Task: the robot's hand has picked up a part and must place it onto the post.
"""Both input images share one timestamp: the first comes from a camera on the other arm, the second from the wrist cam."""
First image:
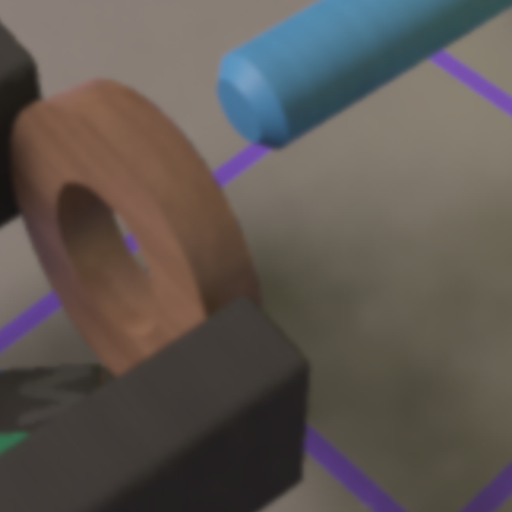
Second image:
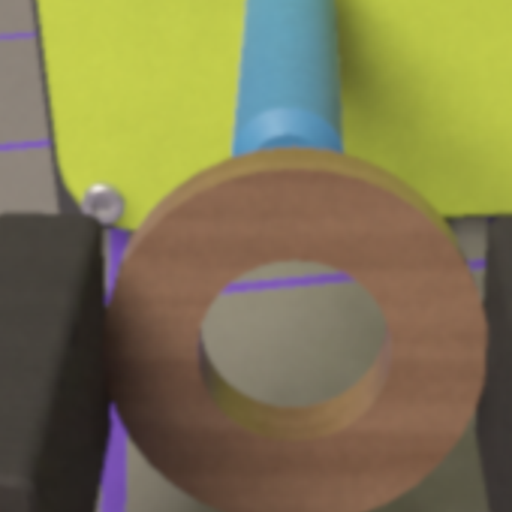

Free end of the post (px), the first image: (238, 111)
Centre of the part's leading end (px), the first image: (158, 230)
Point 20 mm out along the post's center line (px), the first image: (61, 217)
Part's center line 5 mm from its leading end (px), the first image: (116, 252)
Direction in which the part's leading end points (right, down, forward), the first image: [0.78, -0.41, 0.48]
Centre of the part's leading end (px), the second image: (293, 321)
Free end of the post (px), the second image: (287, 168)
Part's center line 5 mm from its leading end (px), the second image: (294, 345)
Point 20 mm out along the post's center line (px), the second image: (285, 276)
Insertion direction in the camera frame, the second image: [0.02, -0.38, 0.92]
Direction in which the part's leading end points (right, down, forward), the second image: [0.00, -0.25, 0.97]
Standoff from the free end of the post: 10.2 mm
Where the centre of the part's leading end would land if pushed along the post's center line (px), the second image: (293, 265)
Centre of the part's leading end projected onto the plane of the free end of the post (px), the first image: (242, 178)

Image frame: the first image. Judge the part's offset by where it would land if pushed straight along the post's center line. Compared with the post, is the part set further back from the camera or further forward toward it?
Further back

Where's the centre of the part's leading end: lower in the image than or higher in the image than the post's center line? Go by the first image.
Lower

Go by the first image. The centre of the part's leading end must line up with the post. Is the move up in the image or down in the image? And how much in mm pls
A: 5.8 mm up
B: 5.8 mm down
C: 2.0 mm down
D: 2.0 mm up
A

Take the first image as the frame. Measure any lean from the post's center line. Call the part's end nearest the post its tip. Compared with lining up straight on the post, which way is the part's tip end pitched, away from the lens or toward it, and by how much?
Away from the lens, 7.2°
